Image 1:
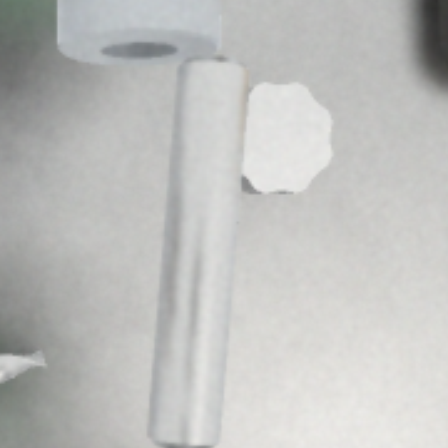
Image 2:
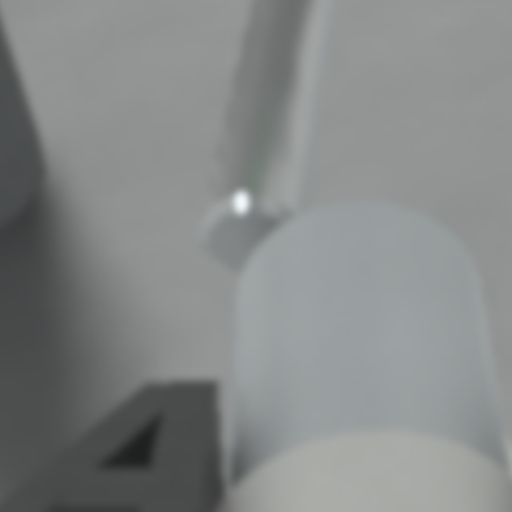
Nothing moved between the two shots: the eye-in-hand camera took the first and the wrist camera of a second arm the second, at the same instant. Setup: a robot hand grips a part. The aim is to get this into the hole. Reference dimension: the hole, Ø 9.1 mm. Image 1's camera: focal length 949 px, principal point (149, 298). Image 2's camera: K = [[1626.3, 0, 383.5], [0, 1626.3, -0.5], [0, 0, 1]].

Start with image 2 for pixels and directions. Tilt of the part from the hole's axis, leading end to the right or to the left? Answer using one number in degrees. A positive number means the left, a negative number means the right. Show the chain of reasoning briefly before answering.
Leading end at (250, 243)
30 mm back along its center line: (287, 36)
If it were straight, that would be at (256, 50)
The difference has a component of 32.0 px to the right
At about 10.54 px/mm, that's 32.0 / 10.54 = 3.0 mm
Its rear end leans asin(3.0 / 30) = 6° that way, so its leading end points to the left
Final answer: 6
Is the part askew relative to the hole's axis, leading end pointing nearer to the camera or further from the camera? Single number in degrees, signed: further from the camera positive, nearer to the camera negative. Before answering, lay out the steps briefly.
Leading end at (250, 243)
30 mm back along its center line: (287, 36)
If it were straight, that would be at (256, 50)
The difference has a component of 14.4 px nearer to the camera
At about 9.07 px/mm, that's 14.4 / 9.07 = 1.6 mm
Its rear end leans asin(1.6 / 30) = 3° that way, so its leading end points further from the camera
Final answer: 3
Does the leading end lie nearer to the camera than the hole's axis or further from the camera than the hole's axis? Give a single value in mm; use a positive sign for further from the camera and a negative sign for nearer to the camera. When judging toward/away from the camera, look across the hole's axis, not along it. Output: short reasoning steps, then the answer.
Image 2: leading end at (250, 243), hole at (358, 296)
Image 1: leading end at (214, 63), hole at (139, 50)
Let g be the gap along the axis, d the offset away from image 2's camera, and s the offset to the right in image 2
s ≈ -8.5 mm
In image 2 it looks 4.7 mm out along the axis: 0.63 g - 0.77 d - 0.04 s = 4.7
In image 1 it looks 1.5 mm out along the axis: 0.98 g + 0.2 d = 1.5
Solving: g = 2.3 mm, d = -3.8 mm
Final answer: -3.8
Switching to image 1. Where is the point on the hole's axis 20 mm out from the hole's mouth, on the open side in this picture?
(143, 221)
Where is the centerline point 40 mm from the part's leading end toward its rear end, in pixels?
(185, 413)
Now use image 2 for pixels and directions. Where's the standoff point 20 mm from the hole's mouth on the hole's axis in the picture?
(350, 154)
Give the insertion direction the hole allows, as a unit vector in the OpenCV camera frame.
[0.05, 0.48, -0.87]
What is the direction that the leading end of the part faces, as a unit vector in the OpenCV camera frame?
[-0.05, 0.53, -0.85]
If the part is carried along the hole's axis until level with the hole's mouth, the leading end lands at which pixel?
(249, 261)
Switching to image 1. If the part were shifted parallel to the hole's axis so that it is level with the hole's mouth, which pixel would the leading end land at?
(214, 42)
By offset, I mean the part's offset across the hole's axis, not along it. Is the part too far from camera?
No
